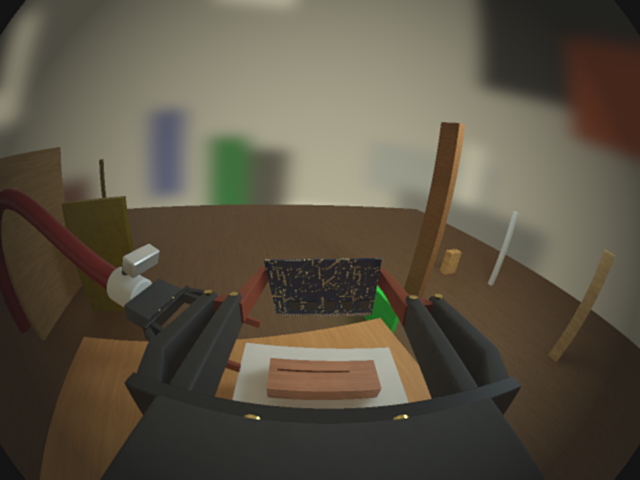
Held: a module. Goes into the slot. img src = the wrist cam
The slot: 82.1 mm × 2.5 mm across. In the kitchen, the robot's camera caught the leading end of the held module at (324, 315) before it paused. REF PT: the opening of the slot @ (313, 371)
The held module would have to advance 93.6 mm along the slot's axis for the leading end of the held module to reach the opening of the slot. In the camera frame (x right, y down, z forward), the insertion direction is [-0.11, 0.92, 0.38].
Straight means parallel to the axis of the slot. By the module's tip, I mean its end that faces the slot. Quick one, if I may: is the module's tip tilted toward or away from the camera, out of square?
Away
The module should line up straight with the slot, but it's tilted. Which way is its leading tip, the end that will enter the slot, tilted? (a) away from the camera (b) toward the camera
a
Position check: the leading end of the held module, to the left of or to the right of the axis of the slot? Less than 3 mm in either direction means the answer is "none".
none
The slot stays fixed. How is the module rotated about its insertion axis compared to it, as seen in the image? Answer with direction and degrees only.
clockwise 3 degrees
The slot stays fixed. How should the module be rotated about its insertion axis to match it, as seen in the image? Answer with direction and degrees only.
counterclockwise 3 degrees
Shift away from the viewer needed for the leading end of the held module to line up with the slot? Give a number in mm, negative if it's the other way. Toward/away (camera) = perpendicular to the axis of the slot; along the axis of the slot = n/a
+8
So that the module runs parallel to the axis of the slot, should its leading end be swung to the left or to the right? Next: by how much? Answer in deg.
Left, 6°
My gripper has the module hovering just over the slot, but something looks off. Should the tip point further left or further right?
Further left.
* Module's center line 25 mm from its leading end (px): (323, 296)
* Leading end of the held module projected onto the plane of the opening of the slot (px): (313, 377)
